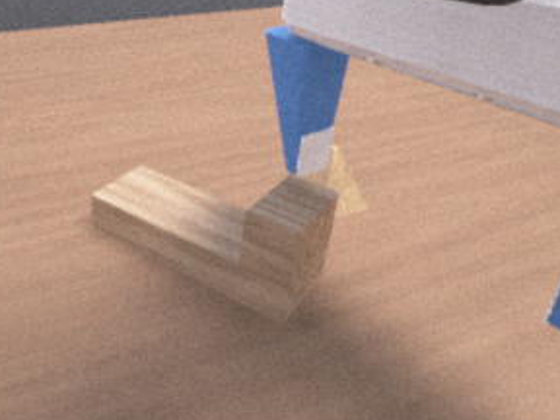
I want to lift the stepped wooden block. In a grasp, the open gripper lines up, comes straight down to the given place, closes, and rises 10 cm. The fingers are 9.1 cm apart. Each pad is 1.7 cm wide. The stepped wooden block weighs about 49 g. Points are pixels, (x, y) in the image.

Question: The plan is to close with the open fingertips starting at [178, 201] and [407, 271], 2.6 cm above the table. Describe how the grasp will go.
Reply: It's held firmly, and lifts cleanly.
